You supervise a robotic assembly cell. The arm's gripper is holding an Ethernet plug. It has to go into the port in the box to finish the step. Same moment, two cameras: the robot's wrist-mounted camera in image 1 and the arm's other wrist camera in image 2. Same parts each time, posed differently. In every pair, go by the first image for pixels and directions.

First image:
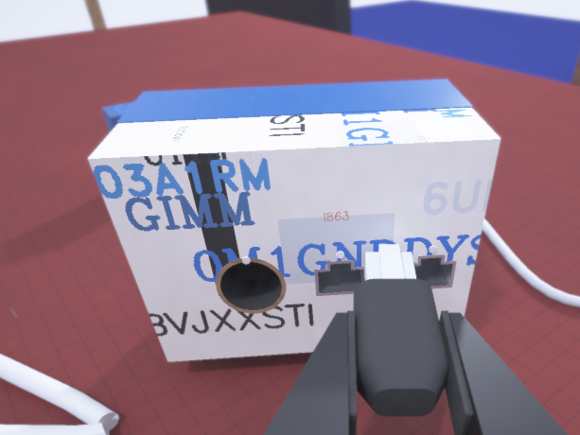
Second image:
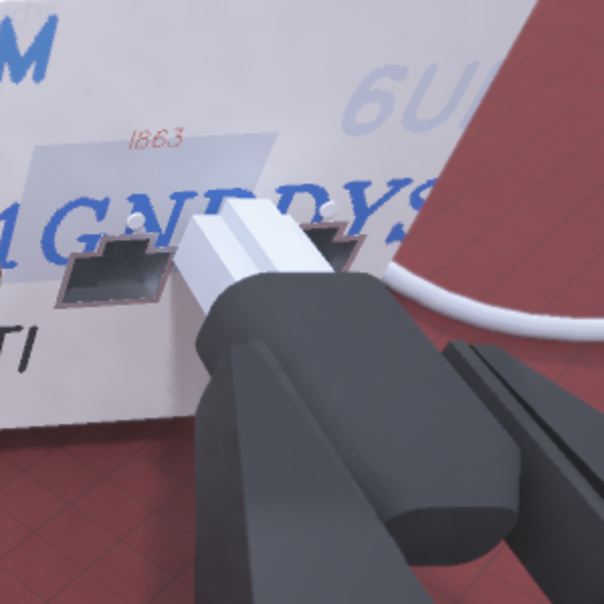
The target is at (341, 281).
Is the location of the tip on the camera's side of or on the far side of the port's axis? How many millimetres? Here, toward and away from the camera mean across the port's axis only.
camera's side, 4 mm
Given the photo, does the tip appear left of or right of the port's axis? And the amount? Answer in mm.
right, 13 mm
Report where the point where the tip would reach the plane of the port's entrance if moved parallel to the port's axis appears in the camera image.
(387, 260)

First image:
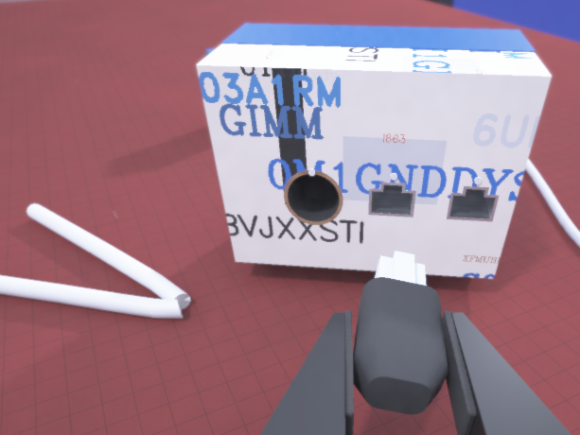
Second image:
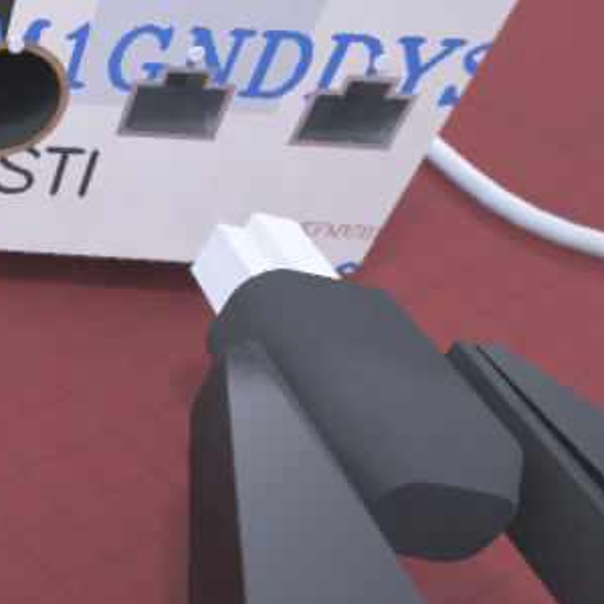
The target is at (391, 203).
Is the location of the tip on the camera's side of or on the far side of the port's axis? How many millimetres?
far side, 4 mm
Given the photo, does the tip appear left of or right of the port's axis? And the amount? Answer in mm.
right, 3 mm
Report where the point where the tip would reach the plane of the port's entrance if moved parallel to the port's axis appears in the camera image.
(401, 214)

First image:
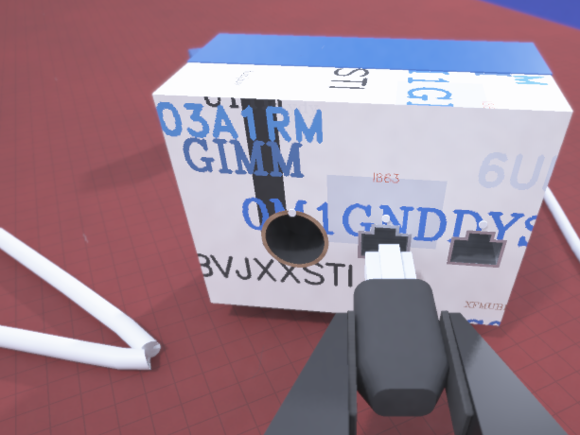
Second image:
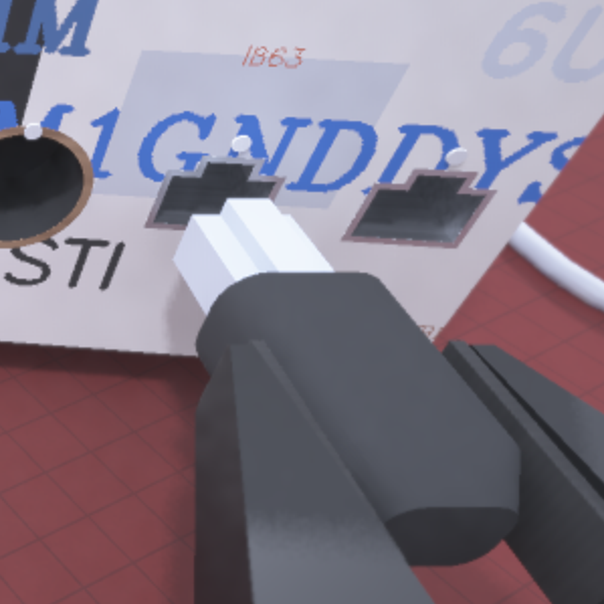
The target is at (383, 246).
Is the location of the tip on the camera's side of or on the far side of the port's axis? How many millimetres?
far side, 1 mm
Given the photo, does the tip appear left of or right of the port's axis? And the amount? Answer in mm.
right, 1 mm
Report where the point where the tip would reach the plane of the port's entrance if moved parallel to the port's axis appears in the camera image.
(388, 251)

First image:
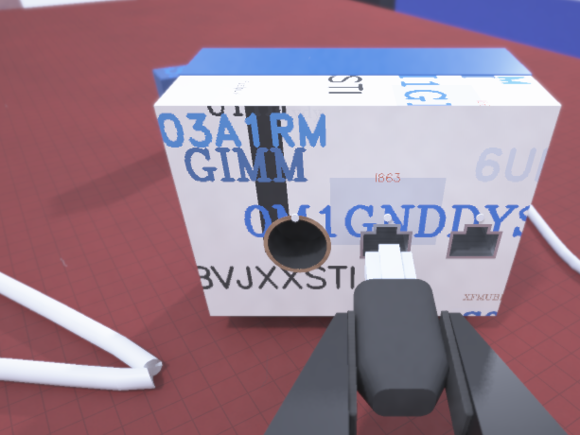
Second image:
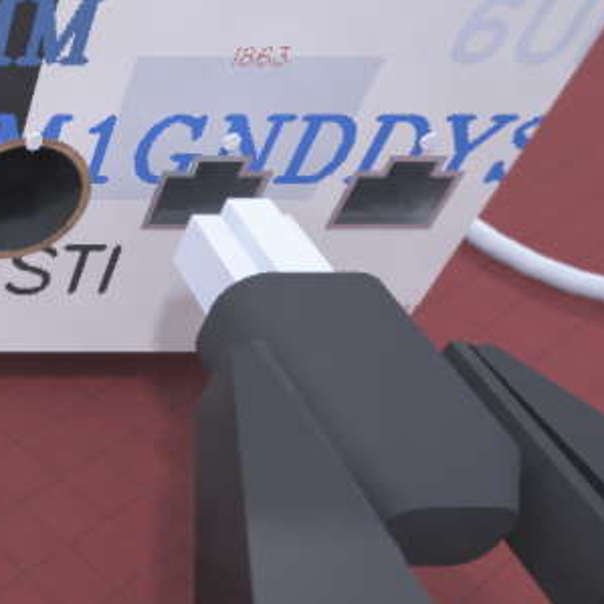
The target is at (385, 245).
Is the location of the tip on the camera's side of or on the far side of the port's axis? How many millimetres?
0 mm
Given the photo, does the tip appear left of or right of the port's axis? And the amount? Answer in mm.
0 mm
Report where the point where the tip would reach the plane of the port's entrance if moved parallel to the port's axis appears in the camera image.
(385, 245)

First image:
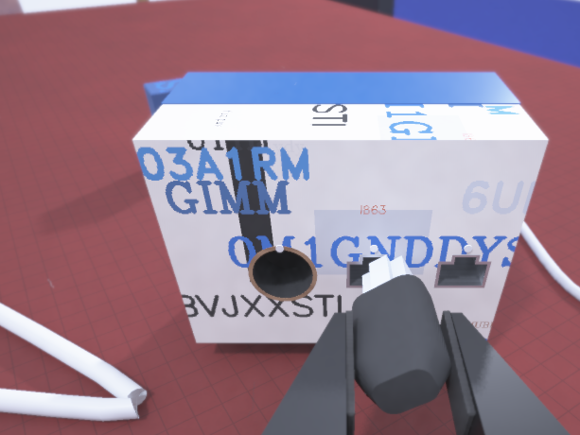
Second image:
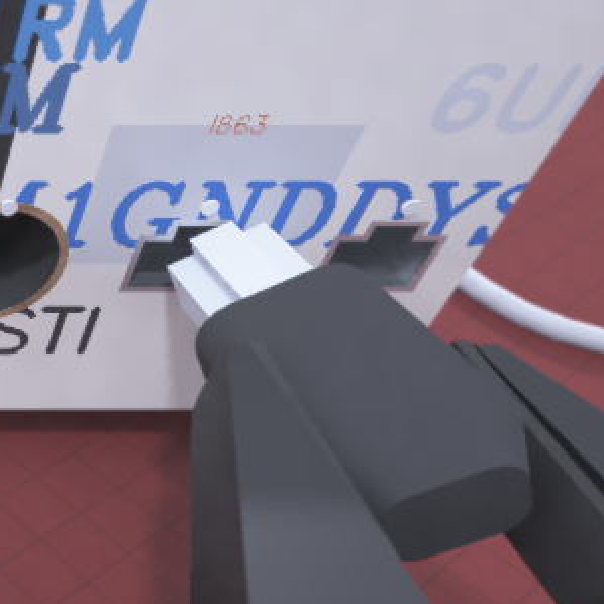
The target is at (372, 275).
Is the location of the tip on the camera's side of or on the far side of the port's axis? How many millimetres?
0 mm
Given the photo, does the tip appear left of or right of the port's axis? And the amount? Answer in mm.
right, 4 mm
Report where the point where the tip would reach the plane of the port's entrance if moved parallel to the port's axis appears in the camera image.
(387, 272)

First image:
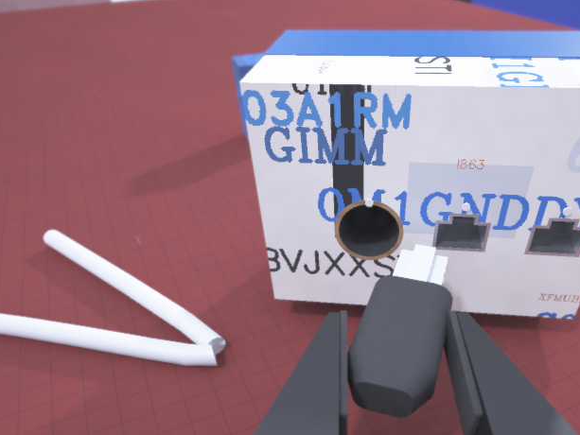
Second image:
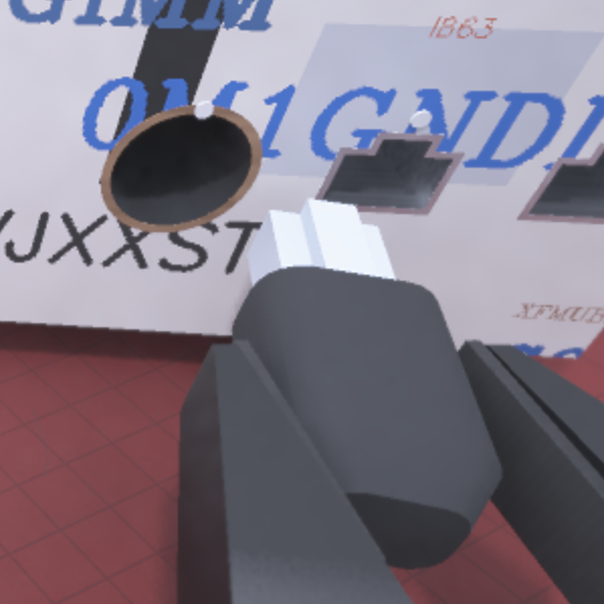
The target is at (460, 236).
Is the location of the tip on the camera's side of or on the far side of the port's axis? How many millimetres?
far side, 3 mm
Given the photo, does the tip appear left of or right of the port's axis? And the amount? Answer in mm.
left, 10 mm
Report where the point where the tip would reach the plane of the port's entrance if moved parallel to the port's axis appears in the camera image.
(423, 247)
